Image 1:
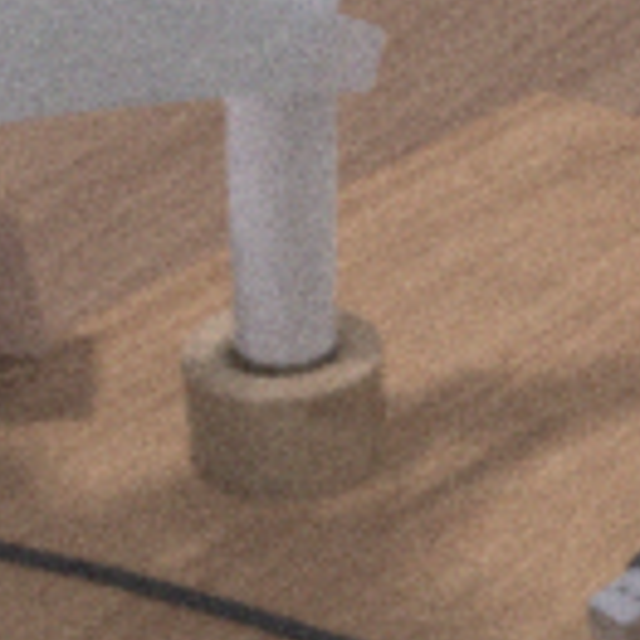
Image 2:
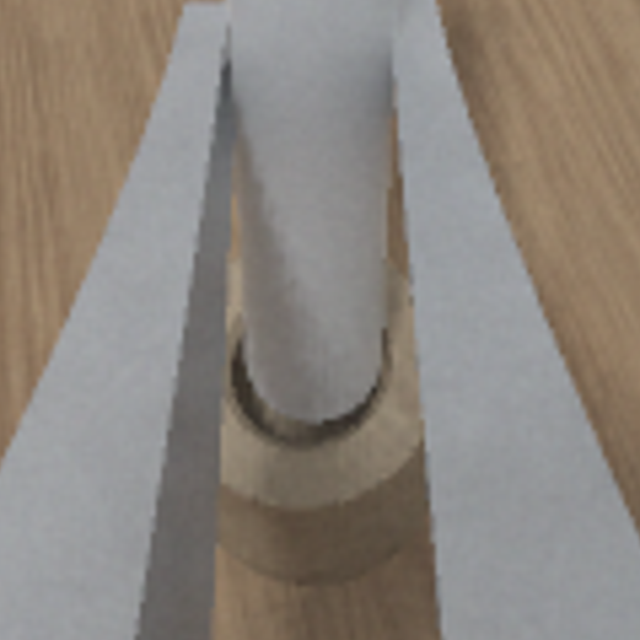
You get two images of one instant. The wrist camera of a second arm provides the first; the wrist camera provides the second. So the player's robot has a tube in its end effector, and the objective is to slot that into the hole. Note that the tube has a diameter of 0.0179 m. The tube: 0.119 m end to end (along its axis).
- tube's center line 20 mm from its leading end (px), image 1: [282, 237]
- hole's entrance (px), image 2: [305, 361]
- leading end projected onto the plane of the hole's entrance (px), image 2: [314, 361]
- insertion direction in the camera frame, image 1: [0.01, 0.83, 0.56]

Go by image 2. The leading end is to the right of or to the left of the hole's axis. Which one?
right

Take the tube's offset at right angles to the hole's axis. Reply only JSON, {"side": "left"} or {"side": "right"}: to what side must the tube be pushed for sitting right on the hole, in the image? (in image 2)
{"side": "left"}
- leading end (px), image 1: [284, 337]
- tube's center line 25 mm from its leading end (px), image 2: [312, 241]
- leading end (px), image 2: [313, 352]
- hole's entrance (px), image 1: [281, 345]
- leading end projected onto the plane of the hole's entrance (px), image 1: [285, 348]

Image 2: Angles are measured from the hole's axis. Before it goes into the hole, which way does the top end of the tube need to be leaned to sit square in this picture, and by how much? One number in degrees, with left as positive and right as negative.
3°

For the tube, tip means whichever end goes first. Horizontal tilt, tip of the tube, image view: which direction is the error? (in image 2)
Left
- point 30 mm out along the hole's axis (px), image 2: [289, 230]
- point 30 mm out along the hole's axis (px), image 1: [272, 191]

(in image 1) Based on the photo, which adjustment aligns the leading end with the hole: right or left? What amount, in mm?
left, 0.6 mm

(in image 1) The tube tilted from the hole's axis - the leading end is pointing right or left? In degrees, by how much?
left, 2°
